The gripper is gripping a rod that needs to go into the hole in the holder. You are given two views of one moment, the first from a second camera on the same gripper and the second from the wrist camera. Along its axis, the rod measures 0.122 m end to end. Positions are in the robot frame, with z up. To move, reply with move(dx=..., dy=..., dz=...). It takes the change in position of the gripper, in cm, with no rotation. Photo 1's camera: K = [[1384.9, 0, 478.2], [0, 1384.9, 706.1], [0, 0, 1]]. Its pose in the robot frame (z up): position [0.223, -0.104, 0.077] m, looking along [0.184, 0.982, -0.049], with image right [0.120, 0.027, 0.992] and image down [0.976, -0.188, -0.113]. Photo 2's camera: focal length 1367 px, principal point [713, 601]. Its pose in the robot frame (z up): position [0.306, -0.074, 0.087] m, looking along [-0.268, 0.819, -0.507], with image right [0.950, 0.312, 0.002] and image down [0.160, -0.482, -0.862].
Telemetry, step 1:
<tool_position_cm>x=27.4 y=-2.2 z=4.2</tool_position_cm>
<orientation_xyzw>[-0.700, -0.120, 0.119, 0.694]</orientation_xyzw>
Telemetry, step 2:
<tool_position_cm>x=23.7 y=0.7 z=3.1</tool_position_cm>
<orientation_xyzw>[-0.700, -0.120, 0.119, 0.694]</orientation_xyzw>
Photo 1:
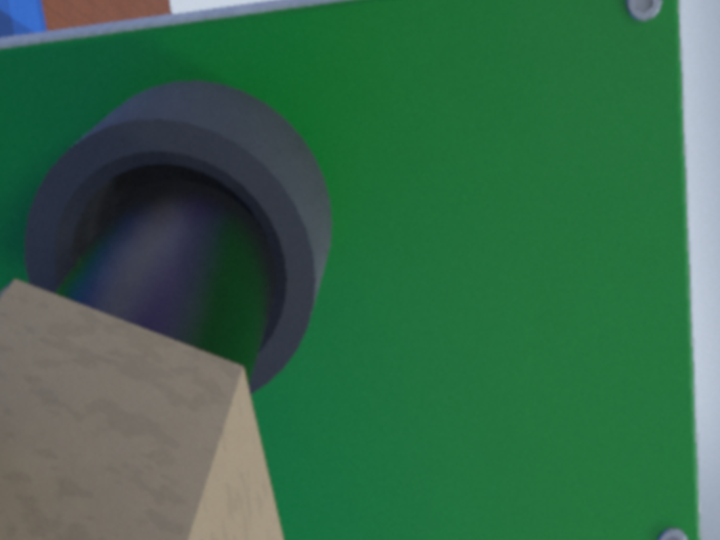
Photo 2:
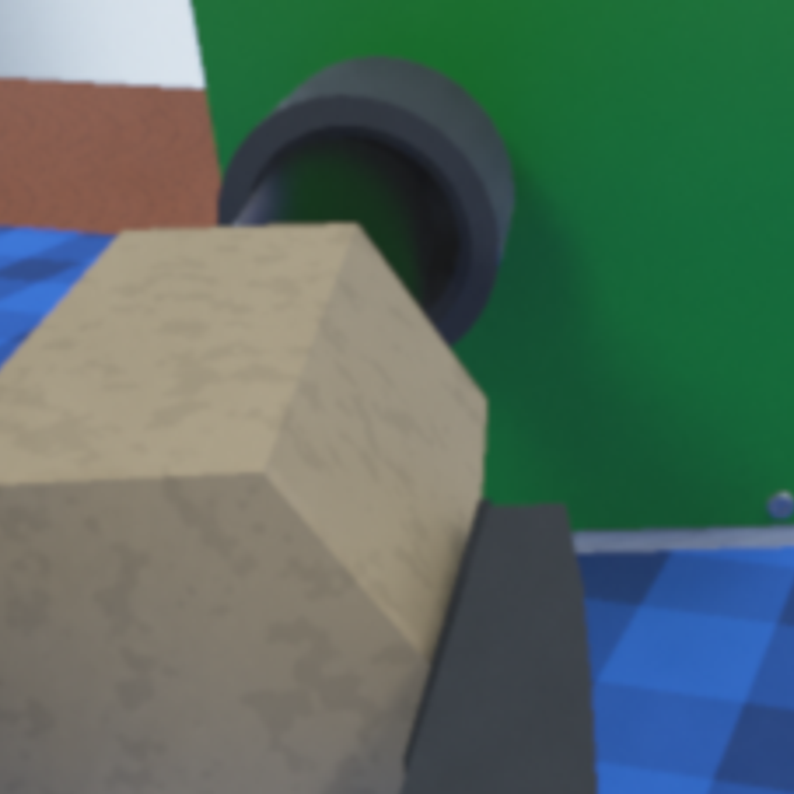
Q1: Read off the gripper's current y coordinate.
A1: 0.7 cm
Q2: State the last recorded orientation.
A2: [-0.700, -0.120, 0.119, 0.694]
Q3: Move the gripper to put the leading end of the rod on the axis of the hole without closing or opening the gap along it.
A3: move(dx=0.1, dy=0.0, dz=-0.3)
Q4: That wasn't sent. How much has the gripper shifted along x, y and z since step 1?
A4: x=-3.7 y=2.9 z=-1.1
